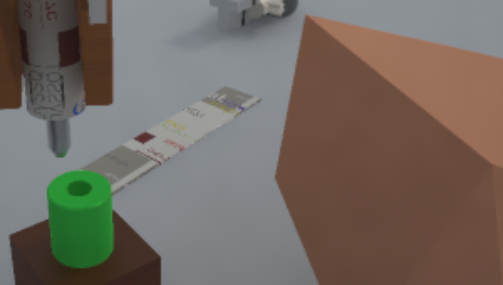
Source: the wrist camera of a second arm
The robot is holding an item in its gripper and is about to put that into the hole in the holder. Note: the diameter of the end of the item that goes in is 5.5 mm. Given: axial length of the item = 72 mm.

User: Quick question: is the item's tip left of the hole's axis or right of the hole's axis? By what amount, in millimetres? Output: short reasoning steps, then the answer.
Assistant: Lower end at (60, 154), hole at (79, 188)
Gap along the axis ≈ 10.5 mm
Pushed straight in, it lands at (63, 190)
Its miss has a component of 16.1 px left
Scale that way ≈ 4.05 px/mm
Offset = 16.1 / 4.05 = 4.0 mm
Final answer: left, 4.0 mm
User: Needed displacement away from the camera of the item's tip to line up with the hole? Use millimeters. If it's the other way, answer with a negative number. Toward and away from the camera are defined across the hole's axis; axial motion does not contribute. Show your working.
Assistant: Lower end at (60, 154), hole at (79, 188)
Gap along the axis ≈ 10.5 mm
Pushed straight in, it lands at (63, 190)
Its miss has a component of 1.3 px towards the camera
Scale that way ≈ 2.47 px/mm
Offset = 1.3 / 2.47 = 0.5 mm
Final answer: 0.5
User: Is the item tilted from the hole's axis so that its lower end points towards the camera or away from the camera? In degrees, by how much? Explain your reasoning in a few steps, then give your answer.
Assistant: If it were straight, the item would be seen about 57° from end-on
It's seen about 57° from end-on
Its rear end leans 57 - 57 = 0°
Final answer: 0°
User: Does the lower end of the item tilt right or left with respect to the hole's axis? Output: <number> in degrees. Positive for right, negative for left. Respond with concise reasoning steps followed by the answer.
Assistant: Lower end at (60, 154)
30 mm back along its center line: (51, 38)
If it were straight, that would be at (51, 38)
The difference has a component of 0.0 px left
At about 4.59 px/mm, that's 0.0 / 4.59 = 0.0 mm
Its rear end leans asin(0.0 / 30) = 0° that way
Final answer: 0
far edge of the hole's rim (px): (78, 180)
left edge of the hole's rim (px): (66, 189)
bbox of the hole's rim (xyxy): [66, 180, 91, 196]
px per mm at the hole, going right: 4.0
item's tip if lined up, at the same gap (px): (76, 152)
